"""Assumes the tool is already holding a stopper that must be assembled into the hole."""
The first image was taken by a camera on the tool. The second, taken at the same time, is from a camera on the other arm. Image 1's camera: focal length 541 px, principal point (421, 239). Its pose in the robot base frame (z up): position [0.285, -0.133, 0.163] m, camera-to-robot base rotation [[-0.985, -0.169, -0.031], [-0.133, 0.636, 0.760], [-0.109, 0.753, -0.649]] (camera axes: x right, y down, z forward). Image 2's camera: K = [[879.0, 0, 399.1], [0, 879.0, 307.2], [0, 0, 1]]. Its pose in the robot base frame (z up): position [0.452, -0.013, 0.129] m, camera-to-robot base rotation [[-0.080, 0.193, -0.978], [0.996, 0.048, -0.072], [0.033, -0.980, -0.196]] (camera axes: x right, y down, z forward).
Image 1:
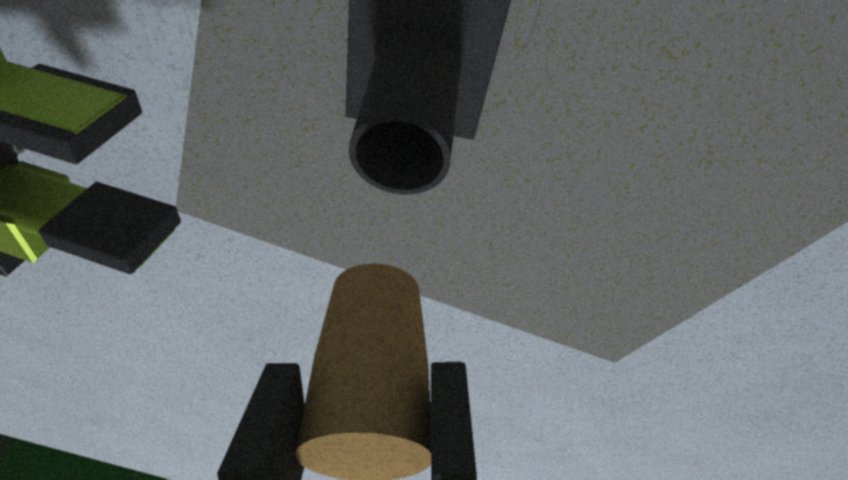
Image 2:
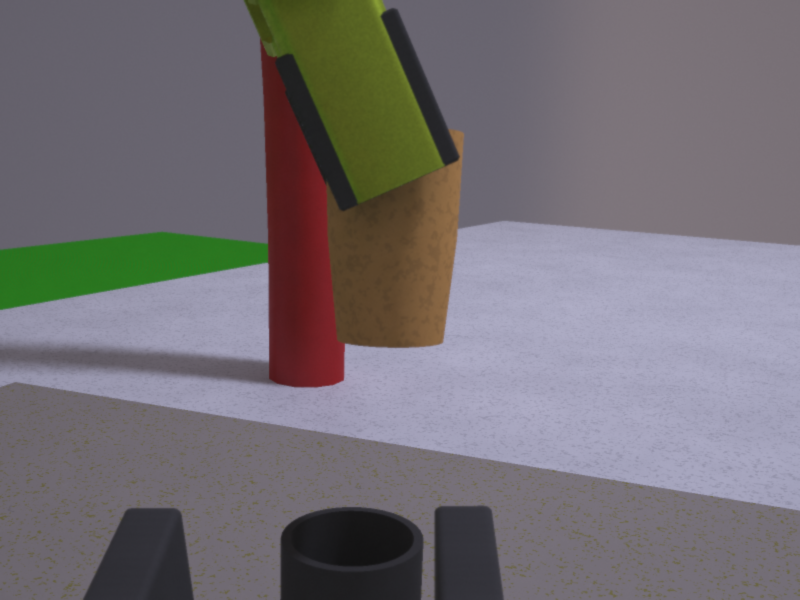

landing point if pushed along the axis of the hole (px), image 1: (399, 174)
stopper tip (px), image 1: (376, 290)
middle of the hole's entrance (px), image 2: (352, 536)
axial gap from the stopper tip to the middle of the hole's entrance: 4.05 cm
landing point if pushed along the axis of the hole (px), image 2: (384, 537)
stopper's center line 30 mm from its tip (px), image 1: (367, 412)
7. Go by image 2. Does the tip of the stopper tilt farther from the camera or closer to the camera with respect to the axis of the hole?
closer
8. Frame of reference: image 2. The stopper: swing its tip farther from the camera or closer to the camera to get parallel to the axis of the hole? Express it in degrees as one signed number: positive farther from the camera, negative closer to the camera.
6
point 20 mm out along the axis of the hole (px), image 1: (388, 209)
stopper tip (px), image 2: (390, 340)
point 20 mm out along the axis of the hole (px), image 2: (354, 441)
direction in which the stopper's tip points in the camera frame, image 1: [0.00, -0.75, 0.66]
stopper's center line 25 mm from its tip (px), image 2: (393, 208)
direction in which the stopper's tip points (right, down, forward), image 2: [-0.02, 1.00, 0.09]
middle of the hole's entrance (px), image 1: (399, 157)
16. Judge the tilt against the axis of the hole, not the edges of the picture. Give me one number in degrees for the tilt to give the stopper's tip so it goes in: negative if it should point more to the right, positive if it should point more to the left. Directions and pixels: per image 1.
-6°
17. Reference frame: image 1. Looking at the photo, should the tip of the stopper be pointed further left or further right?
It should be pointed further right.
